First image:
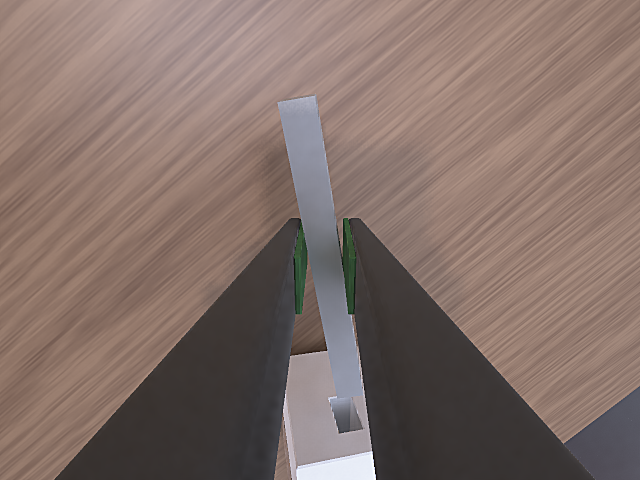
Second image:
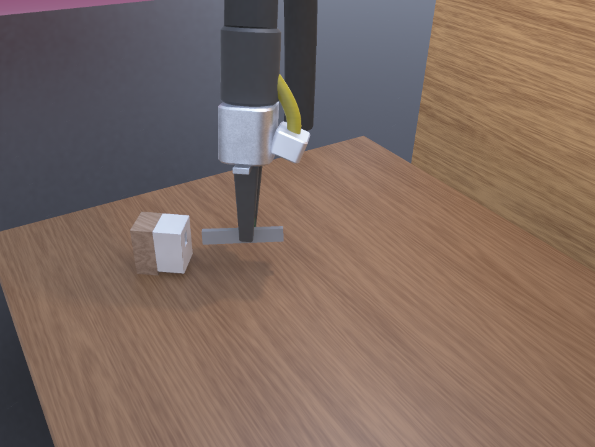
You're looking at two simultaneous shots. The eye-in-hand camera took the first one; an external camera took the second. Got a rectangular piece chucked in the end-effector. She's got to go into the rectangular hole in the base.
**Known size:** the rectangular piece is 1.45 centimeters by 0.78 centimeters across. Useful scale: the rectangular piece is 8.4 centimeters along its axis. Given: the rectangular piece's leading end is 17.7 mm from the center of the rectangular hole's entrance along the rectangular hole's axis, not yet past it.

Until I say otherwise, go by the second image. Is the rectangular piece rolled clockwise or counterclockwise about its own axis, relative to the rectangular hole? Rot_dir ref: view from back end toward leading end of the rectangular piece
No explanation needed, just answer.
clockwise

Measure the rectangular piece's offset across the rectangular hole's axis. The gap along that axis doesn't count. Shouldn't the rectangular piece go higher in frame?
No

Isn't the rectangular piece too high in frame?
Yes

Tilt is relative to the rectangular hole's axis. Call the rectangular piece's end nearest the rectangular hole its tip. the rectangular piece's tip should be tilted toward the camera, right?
no

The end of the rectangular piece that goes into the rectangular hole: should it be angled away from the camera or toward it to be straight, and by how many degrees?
Away from the camera, 7°

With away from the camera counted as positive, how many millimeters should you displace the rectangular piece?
2 mm

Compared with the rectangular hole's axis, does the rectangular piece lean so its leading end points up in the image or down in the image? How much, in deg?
down, 7 degrees

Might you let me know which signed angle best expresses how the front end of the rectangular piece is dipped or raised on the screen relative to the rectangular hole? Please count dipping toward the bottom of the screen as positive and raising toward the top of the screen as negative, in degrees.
+7°
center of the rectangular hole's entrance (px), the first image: (345, 412)
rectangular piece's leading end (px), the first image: (348, 378)
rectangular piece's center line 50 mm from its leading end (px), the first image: (323, 235)
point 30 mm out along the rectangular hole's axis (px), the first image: (347, 338)
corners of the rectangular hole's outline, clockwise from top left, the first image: (329, 398), (350, 394), (363, 428), (339, 432)
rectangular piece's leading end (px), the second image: (202, 236)
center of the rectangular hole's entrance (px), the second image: (185, 238)
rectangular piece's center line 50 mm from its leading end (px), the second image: (250, 235)
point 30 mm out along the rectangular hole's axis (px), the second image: (214, 240)
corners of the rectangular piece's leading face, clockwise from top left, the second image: (202, 228), (203, 241), (202, 244), (201, 231)
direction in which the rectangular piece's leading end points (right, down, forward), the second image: [-1.00, 0.04, -0.07]
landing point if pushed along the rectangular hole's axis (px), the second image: (185, 235)
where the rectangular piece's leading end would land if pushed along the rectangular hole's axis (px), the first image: (347, 420)

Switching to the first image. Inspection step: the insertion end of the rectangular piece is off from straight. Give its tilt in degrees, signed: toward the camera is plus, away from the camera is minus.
-4°

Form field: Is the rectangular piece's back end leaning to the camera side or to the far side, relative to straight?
The back end leans 4° to the camera side.
